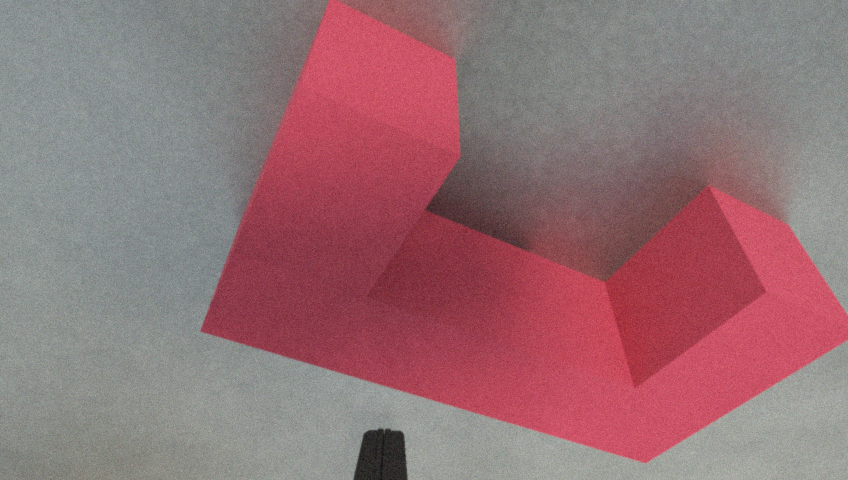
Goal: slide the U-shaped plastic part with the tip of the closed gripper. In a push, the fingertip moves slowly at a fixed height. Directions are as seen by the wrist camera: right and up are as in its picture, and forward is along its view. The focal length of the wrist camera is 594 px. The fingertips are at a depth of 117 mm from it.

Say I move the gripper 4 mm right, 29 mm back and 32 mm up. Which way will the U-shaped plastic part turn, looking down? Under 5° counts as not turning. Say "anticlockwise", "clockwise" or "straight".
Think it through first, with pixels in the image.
The push goes from (385, 439) to (396, 292).
In the image, it goes mostly up.
The center of mass is at (502, 290). Projected to the push's height, it's at (503, 299).
The push's line passes left of the center of mass.
Pushing up, left of the center of mass, turns it clockwise.
Answer: clockwise
